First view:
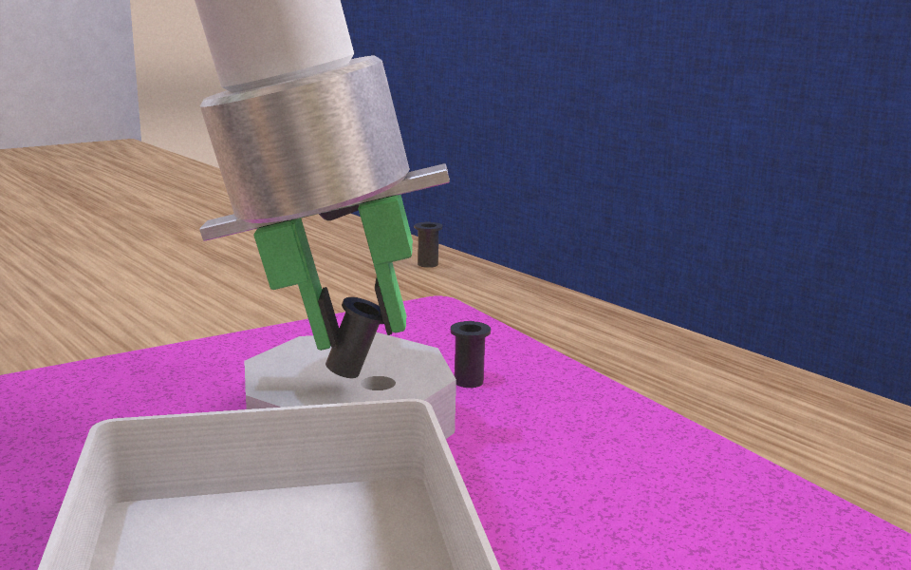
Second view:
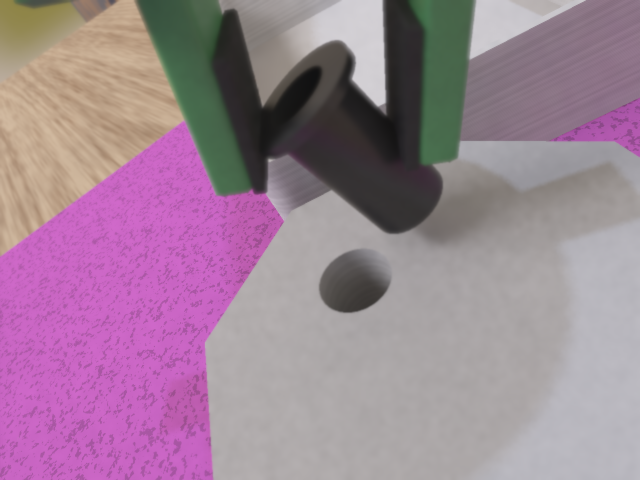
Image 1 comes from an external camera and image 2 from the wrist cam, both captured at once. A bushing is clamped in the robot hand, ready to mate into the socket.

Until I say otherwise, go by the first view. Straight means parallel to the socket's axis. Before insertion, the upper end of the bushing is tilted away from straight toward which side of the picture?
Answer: Right
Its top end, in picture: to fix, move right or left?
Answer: left
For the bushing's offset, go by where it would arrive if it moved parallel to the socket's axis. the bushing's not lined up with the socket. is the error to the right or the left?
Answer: to the left
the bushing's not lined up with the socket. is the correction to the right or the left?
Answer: to the right
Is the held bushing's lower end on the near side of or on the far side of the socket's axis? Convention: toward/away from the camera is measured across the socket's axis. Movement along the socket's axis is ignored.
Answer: Near side
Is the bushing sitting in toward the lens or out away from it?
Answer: in
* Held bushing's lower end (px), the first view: x=342, y=368
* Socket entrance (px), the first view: x=378, y=383
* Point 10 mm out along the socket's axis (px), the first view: x=378, y=363
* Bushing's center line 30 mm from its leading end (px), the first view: x=365, y=311
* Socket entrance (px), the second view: x=354, y=279
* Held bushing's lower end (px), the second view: x=407, y=199
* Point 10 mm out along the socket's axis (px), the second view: x=337, y=251
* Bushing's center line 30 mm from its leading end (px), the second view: x=302, y=101
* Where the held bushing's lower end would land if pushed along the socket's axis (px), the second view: x=418, y=231
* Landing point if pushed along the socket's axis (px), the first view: x=342, y=389
